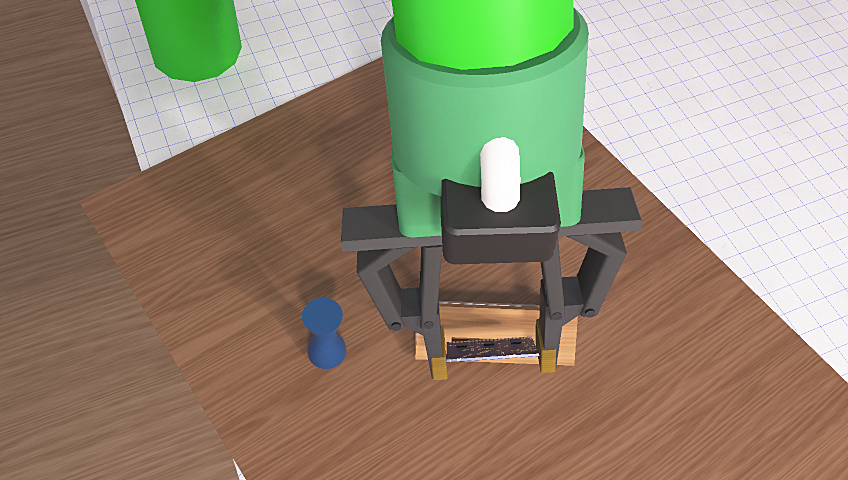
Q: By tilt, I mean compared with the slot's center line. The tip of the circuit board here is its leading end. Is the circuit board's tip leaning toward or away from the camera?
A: It's leaning away from the camera.
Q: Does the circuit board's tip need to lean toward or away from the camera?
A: It needs to lean toward the camera.
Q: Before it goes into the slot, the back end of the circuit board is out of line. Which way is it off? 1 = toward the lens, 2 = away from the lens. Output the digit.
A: 1
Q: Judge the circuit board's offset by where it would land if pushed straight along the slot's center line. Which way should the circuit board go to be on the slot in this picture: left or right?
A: right
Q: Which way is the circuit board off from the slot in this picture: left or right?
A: left
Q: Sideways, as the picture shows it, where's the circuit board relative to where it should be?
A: Too far left
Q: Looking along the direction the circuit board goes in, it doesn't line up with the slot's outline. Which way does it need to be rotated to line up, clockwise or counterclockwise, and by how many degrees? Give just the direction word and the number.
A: clockwise 7
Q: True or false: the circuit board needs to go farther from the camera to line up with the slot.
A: True
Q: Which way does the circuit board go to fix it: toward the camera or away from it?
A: Away from the camera, 5.8 mm.
